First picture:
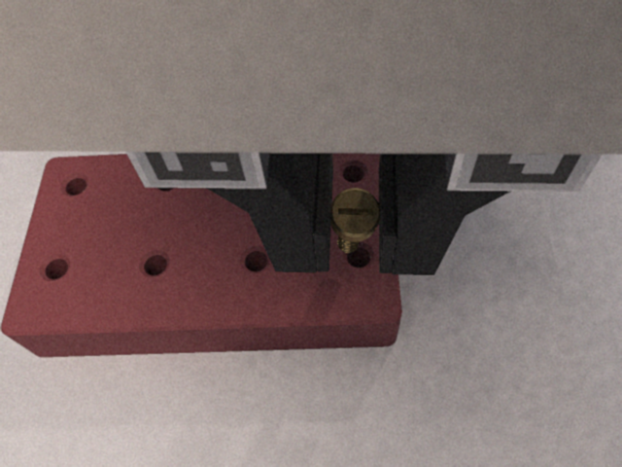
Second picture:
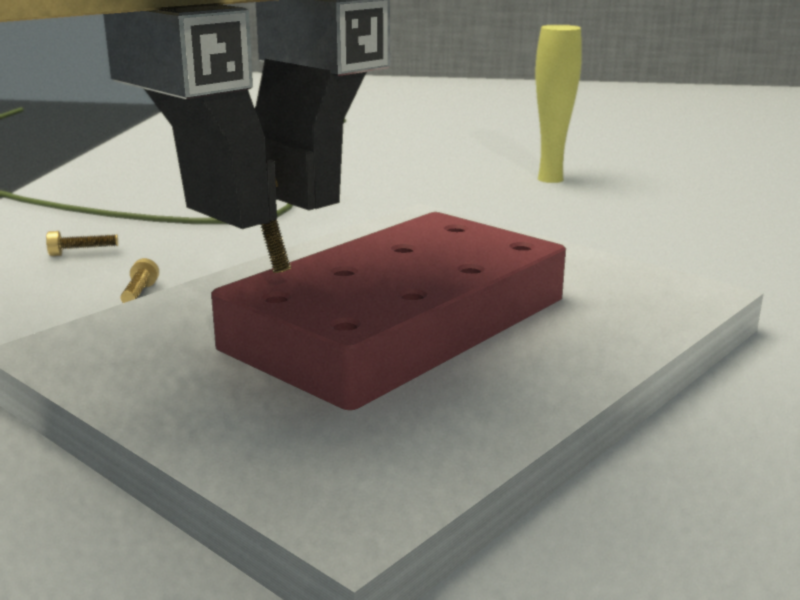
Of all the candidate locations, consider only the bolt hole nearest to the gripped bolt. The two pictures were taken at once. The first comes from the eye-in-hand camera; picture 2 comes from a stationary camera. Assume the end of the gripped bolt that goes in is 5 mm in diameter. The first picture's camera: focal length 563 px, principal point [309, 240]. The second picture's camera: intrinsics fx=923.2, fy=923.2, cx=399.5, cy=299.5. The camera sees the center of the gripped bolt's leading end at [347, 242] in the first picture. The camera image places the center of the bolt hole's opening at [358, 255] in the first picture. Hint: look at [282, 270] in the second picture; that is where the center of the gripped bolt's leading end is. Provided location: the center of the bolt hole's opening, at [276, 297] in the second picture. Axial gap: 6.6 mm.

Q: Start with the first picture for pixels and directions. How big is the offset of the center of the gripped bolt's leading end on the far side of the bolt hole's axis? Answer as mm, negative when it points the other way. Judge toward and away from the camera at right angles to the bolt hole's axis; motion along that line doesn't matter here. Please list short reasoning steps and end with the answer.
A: The first picture: bottom at [347, 242], bolt hole at [358, 255]
The second picture: bottom at [282, 270], bolt hole at [276, 297]
Let g be the gap along the axis, d the offset away from the first picture's camera, and s the offset to the right in the first picture
s ≈ -2.5 mm
In the first picture it looks 2.9 mm out along the axis: 0.47 g + 0.88 d + 0.02 s = 2.9
In the second picture it looks 6.8 mm out along the axis: 0.92 g - 0.31 d - 0.23 s = 6.8
Solving: g = 6.7 mm, d = -0.2 mm
=> -0.2
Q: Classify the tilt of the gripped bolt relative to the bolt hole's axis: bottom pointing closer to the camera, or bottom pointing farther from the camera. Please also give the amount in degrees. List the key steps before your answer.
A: Bottom at [347, 242]
20 mm back along its center line: [353, 219]
If it were straight, that would be at [347, 192]
The difference has a component of 24.1 px closer to the camera
At about 4.3 px/mm, that's 24.1 / 4.3 = 5.6 mm
Its top leans asin(5.6 / 20) = 16° that way, so its bottom points farther from the camera
=> 16 degrees farther
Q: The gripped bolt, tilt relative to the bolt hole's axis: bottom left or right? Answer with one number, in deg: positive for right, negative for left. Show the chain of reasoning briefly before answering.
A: Bottom at [347, 242]
20 mm back along its center line: [353, 219]
If it were straight, that would be at [347, 192]
The difference has a component of 6.5 px right
At about 5.13 px/mm, that's 6.5 / 5.13 = 1.3 mm
Its top leans asin(1.3 / 20) = 4° that way, so its bottom points left
=> -4
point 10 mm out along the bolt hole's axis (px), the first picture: [359, 234]
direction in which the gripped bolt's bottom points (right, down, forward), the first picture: [0.01, 0.23, 0.97]
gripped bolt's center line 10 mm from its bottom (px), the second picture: [271, 232]
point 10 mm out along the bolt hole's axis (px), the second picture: [274, 260]
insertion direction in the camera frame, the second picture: [0.00, 0.92, 0.39]
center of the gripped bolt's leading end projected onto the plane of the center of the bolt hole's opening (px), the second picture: [283, 294]
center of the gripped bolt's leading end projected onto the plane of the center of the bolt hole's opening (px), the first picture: [347, 256]
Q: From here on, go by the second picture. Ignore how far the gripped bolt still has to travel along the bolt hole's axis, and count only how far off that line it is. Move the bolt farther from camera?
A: No
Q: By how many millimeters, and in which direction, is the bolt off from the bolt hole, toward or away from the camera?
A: 1.7 mm away from the camera
